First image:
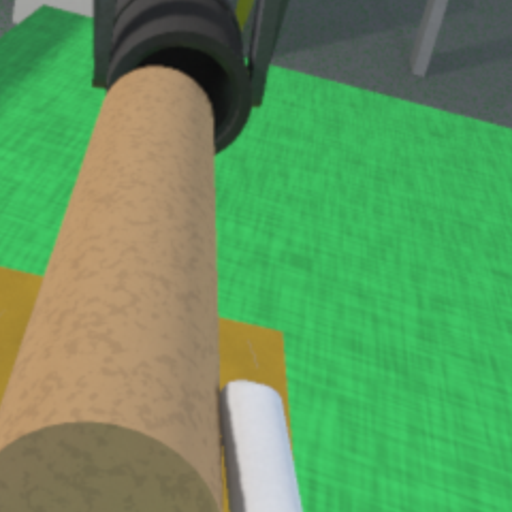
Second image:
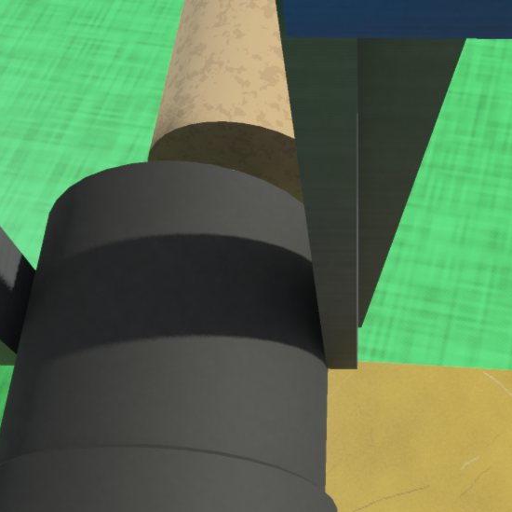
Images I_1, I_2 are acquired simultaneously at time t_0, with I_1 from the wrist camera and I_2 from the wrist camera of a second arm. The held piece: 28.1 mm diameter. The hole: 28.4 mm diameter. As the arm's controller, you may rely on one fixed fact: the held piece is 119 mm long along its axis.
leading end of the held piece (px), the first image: (156, 121)
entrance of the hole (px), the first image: (179, 99)
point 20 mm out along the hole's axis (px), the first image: (182, 134)
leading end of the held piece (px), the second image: (242, 180)
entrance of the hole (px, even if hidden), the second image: (192, 247)
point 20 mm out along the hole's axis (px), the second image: (205, 138)
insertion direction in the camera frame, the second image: [0.01, 0.85, -0.53]
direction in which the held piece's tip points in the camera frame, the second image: [-0.07, 0.88, -0.47]
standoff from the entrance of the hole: 13 mm
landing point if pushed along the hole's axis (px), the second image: (236, 250)
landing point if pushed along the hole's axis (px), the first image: (155, 99)

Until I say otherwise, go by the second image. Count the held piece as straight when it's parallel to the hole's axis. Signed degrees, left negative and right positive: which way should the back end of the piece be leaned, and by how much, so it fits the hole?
-4°

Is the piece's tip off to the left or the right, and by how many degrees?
The left, 4°

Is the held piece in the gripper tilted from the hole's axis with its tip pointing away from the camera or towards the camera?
away

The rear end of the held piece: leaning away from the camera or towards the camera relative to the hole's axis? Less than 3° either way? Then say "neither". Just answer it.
towards

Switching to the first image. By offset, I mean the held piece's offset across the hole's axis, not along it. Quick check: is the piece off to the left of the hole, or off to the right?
It's off to the left.

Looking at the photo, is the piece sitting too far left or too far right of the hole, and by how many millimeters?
Too far left, 6 mm
